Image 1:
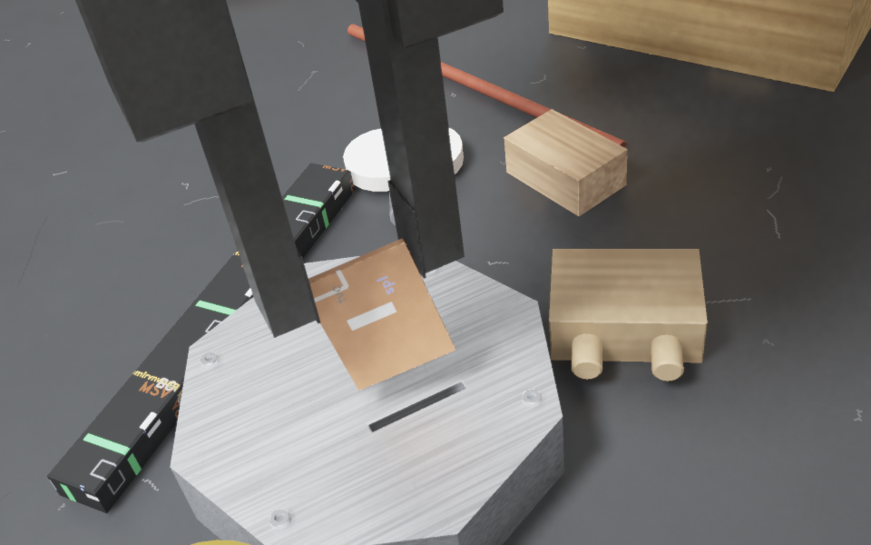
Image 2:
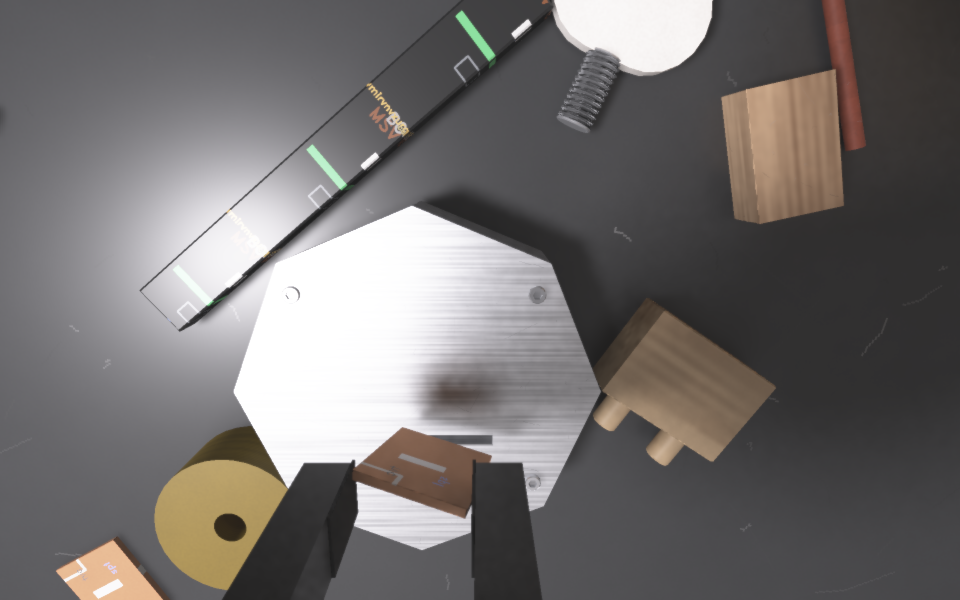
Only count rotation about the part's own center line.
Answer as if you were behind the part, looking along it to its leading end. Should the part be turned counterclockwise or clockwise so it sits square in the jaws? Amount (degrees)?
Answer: 15 deg counterclockwise
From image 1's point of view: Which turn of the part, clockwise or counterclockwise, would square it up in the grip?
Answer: counterclockwise
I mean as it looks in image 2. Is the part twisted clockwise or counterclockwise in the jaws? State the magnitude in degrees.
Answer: 15 deg clockwise
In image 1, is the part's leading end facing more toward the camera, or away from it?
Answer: away
